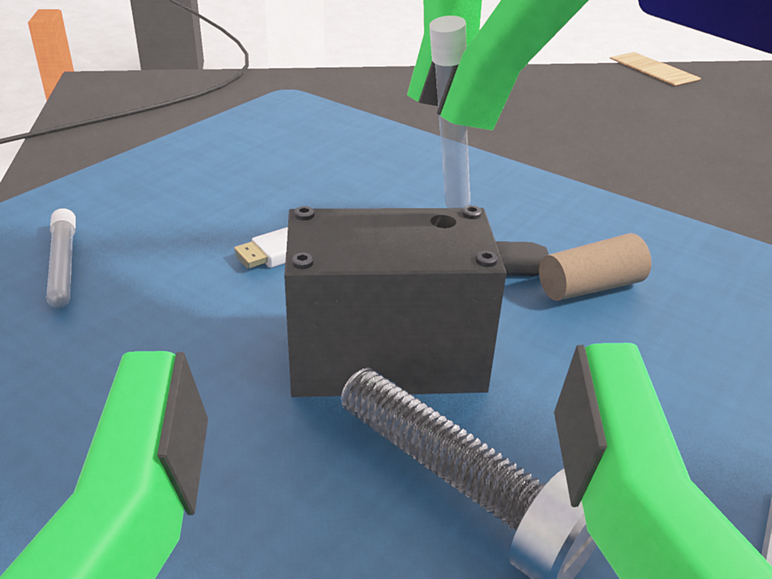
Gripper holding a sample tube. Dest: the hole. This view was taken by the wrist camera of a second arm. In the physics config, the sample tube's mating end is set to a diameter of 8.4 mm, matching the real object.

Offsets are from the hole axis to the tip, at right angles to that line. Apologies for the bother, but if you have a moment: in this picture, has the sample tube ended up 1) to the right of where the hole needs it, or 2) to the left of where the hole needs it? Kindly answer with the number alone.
1
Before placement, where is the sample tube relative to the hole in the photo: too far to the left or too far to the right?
It's too far to the right.
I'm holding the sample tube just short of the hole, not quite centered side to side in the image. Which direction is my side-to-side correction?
Leftward.
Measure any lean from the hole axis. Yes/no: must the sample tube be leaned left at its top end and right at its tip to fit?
no
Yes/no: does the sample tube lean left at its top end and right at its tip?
yes
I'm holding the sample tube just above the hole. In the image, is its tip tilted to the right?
Yes
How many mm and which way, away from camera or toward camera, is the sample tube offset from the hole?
1.8 mm away from the camera.
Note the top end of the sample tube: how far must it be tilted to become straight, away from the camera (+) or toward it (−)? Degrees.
9°
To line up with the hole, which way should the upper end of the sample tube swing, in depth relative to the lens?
Away from the lens
